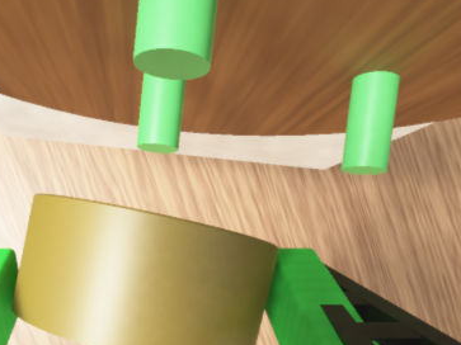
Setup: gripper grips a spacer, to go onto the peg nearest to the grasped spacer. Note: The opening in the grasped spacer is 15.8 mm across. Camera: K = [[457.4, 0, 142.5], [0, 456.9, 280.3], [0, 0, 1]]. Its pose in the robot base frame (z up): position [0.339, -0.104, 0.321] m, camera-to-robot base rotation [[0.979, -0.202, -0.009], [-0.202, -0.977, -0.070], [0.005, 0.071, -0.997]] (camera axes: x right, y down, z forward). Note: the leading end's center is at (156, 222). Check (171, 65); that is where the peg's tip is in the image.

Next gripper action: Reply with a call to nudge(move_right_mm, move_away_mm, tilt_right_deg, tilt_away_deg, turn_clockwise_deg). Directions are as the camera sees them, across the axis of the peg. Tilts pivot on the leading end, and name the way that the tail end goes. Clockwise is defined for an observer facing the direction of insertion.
nudge(-0.1, 4.1, 6, 0, 0)
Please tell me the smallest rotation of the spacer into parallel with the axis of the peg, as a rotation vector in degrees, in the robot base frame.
[0, 0, 6]
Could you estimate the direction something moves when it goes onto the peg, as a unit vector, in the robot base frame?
[0.30, 0.95, 0.00]
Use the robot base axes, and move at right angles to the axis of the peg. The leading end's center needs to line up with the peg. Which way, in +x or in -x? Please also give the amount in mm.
0.0 mm
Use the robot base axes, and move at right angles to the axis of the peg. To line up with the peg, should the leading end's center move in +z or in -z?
-z
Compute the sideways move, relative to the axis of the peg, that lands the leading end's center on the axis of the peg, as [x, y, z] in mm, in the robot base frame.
[0.0, 0.0, -4.1]
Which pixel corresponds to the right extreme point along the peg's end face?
(210, 69)
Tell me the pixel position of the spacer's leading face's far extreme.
(155, 228)
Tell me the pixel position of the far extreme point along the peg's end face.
(170, 79)
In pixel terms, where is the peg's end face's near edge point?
(173, 48)
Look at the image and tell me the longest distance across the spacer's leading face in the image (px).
249
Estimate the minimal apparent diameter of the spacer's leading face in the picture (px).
16
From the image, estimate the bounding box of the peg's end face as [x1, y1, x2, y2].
[133, 48, 210, 80]
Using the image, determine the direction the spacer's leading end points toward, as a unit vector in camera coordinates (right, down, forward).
[0.21, -0.97, -0.07]
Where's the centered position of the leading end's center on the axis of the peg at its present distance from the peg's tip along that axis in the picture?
(155, 223)
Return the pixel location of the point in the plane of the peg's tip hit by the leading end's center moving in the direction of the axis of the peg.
(173, 54)
